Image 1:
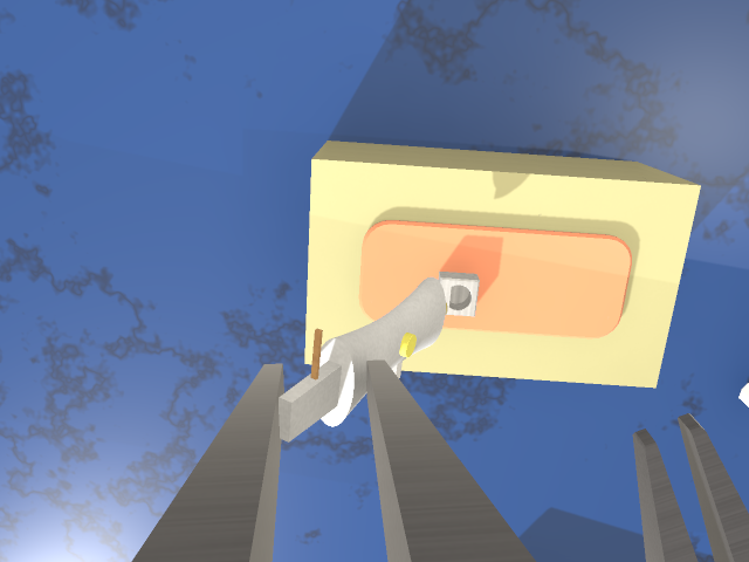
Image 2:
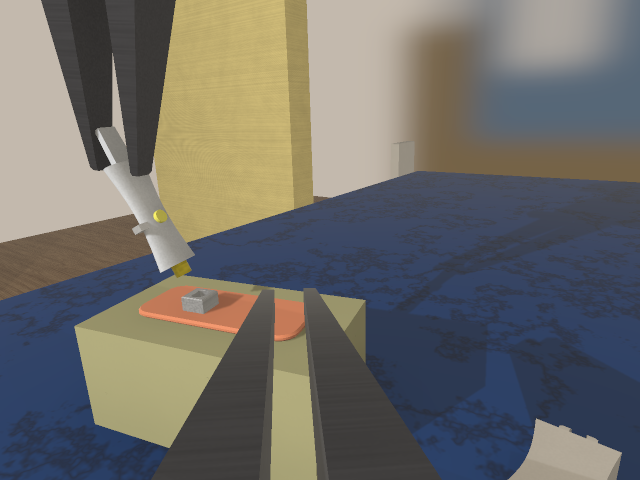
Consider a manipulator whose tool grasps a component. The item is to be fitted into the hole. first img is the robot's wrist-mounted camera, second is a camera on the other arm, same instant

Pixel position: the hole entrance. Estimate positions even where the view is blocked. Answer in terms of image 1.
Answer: (458, 297)
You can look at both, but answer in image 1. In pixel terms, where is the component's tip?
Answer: (436, 306)
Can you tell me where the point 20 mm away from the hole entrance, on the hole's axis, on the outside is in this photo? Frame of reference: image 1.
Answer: (467, 326)
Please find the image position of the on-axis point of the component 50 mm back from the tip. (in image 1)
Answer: (331, 384)
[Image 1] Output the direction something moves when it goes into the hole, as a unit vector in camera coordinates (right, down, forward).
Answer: [0.02, -0.31, 0.95]
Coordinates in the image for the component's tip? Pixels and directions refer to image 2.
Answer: (184, 274)
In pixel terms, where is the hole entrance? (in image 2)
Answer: (199, 293)
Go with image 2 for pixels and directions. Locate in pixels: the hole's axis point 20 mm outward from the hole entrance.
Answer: (194, 246)
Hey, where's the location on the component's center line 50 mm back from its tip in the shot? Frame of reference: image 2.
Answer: (123, 163)
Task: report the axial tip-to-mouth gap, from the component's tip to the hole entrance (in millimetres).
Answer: 7.7 mm
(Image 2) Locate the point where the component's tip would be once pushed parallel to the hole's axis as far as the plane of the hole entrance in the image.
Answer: (186, 291)
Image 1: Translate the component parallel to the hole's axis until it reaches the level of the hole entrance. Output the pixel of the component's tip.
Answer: (434, 296)
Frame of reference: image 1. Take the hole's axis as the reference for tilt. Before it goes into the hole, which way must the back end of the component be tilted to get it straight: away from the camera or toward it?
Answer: The back end must be tilted 9° away from the camera.
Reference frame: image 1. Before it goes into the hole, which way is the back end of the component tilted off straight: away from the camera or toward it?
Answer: The back end is tilted 9° toward the camera.
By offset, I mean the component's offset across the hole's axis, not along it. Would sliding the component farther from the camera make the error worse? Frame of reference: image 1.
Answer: No
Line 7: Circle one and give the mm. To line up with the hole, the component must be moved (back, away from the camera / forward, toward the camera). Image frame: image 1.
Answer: Back, away from the camera, 2.0 mm
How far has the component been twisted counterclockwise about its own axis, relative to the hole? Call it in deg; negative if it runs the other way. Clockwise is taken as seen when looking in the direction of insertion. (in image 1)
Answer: -3
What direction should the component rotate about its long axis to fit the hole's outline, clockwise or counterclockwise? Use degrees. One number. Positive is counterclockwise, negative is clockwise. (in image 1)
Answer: 3
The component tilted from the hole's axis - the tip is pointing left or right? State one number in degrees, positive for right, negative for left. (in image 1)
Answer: 26
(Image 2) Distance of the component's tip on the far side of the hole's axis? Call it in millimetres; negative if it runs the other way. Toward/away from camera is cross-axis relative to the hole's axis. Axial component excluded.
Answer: 4.1
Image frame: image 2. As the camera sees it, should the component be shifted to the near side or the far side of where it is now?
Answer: the near side
